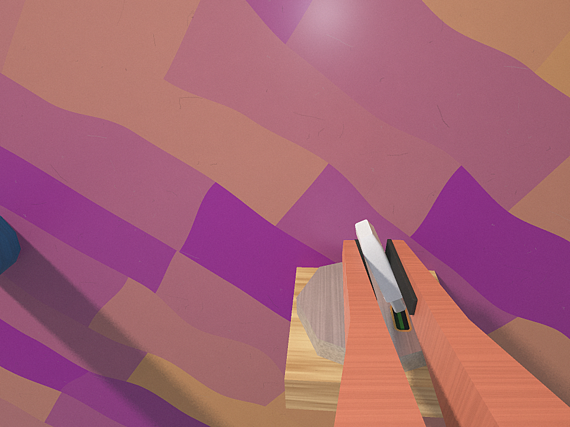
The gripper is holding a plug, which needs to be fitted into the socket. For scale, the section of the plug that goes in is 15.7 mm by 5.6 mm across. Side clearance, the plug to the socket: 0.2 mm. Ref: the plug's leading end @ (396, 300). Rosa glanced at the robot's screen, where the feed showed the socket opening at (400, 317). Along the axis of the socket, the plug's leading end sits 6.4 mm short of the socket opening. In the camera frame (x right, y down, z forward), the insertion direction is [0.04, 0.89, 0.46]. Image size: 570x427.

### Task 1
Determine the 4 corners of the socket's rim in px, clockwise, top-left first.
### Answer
(391, 306), (403, 306), (410, 330), (396, 329)
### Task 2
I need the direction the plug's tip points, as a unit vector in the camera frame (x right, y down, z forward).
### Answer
[0.44, 0.78, 0.43]
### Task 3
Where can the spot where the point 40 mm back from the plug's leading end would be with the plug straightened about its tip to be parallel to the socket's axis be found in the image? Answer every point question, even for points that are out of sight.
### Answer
(405, 227)
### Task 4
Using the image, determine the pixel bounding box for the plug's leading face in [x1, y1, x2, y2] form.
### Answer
[387, 287, 407, 314]
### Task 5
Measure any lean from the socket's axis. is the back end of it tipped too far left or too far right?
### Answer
left
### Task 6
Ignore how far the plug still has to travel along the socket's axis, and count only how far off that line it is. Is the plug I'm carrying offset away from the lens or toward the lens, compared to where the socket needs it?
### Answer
It's offset away from the lens.
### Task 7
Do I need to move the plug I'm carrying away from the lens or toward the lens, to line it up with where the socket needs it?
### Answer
I need to move it toward the lens.
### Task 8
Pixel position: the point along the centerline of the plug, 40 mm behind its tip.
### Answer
(367, 237)
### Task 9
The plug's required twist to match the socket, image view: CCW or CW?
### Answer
CW
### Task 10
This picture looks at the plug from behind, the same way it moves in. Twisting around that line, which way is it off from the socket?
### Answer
Counterclockwise.
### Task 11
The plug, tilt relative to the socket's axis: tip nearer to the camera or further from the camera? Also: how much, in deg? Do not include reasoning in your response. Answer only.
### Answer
further, 10 deg
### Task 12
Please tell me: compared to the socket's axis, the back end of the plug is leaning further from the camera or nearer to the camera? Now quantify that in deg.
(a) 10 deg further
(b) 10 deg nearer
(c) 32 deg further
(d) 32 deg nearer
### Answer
b
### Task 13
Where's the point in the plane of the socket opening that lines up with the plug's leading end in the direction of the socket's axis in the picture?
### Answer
(395, 310)
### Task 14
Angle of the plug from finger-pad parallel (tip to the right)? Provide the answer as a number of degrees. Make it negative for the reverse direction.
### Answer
+26
